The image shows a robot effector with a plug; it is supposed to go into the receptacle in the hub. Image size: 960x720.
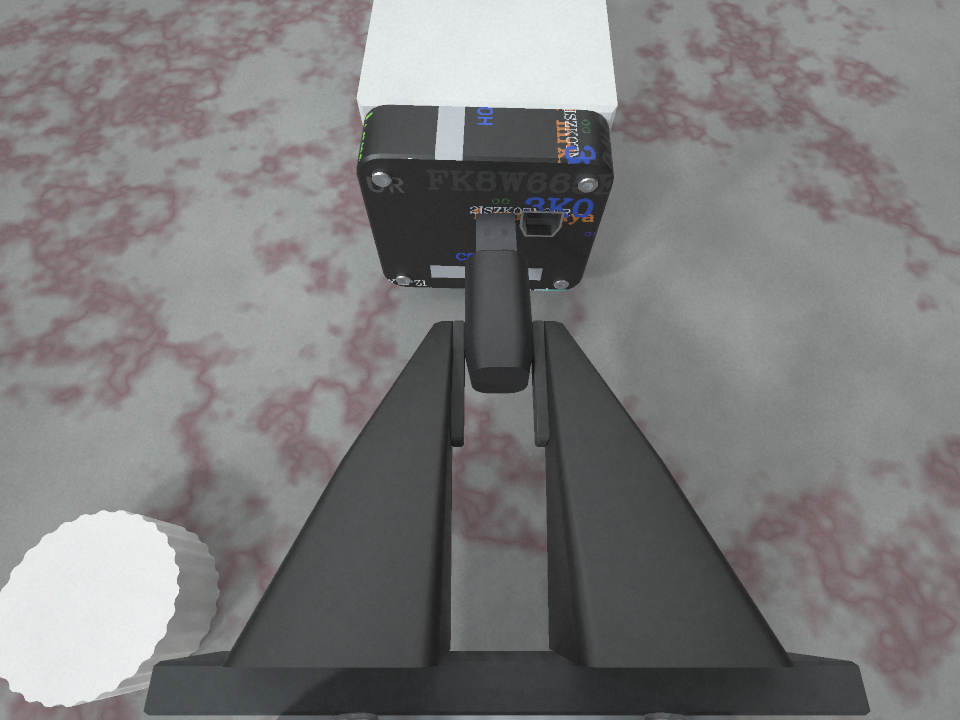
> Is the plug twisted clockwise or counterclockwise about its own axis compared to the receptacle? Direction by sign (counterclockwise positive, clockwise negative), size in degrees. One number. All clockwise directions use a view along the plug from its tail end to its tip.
1

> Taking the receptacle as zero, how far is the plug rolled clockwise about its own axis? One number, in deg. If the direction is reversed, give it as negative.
-1

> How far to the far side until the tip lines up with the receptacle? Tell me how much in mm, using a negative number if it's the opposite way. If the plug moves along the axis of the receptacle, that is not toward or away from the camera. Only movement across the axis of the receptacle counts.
8.5

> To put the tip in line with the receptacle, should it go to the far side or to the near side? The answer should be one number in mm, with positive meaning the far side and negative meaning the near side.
8.5

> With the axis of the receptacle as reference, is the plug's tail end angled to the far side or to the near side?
near side

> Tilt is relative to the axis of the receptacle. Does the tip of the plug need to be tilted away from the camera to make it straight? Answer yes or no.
no

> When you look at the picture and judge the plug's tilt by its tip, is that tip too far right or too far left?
The tip is too far left.
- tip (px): (494, 225)
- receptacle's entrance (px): (540, 224)
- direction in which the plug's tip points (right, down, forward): [-0.01, -0.85, 0.53]
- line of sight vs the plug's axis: 44°

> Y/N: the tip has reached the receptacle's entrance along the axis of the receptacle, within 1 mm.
no
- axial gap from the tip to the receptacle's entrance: 6.9 mm
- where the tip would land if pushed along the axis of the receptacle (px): (495, 200)
